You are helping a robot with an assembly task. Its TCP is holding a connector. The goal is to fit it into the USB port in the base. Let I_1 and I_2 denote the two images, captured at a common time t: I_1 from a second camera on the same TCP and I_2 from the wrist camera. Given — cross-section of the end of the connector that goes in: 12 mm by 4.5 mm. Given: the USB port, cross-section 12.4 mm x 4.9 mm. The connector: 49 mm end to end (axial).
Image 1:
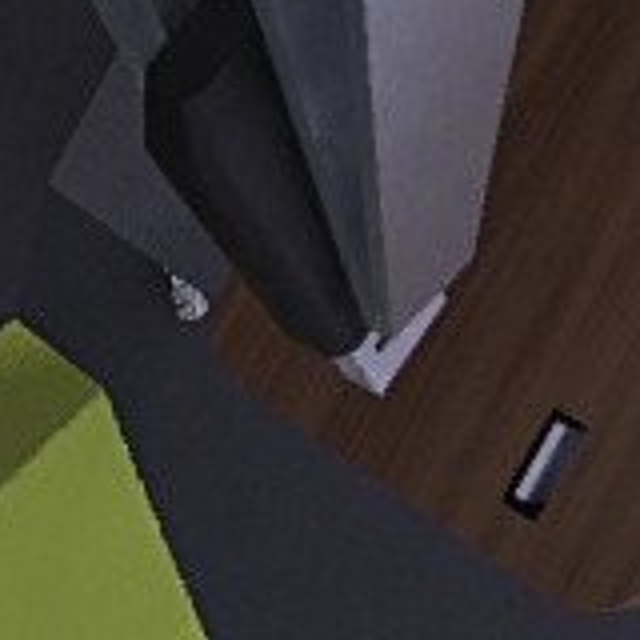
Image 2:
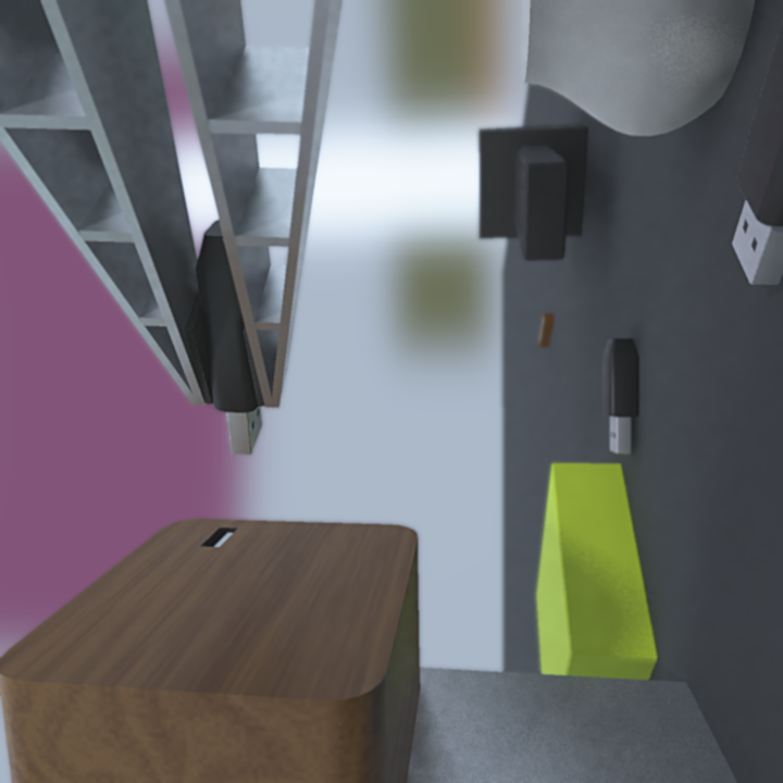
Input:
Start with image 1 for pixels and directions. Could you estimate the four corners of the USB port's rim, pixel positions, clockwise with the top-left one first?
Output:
[553, 406], [589, 428], [534, 524], [499, 501]
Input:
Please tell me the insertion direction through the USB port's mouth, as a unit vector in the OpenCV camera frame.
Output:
[0.27, 0.15, 0.95]
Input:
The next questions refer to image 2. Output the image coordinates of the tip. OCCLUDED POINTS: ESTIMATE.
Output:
[247, 439]
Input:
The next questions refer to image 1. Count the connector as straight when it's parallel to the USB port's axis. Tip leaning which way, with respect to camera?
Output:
Away from the camera.
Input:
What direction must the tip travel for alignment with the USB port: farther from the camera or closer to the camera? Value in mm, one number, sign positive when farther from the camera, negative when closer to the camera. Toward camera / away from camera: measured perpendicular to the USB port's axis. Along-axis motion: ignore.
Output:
-8.0
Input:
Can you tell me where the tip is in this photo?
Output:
[397, 338]
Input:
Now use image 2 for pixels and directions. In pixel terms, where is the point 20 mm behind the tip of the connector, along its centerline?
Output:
[239, 361]
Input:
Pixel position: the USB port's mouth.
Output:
[219, 536]
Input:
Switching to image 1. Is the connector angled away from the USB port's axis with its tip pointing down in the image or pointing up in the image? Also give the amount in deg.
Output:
21.1° down
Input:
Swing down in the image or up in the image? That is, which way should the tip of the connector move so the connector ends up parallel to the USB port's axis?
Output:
up
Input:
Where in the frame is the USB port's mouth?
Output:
[544, 465]
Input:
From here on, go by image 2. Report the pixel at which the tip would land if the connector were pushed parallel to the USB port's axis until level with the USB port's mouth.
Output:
[253, 549]
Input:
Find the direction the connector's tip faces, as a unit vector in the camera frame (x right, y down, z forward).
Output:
[-0.02, 0.86, 0.51]
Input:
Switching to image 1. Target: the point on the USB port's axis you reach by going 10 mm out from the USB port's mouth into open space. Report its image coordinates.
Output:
[510, 461]
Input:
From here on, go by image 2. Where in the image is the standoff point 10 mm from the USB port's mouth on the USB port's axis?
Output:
[217, 497]
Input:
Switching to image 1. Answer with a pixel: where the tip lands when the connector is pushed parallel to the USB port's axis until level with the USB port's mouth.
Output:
[496, 364]
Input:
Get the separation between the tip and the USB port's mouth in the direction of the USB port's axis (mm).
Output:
26.0
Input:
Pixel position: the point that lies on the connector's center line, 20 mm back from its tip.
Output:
[330, 234]
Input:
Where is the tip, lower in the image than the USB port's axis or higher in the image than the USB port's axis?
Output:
higher
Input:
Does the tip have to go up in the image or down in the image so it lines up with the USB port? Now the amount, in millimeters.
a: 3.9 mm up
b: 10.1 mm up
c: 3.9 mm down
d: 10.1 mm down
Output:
d
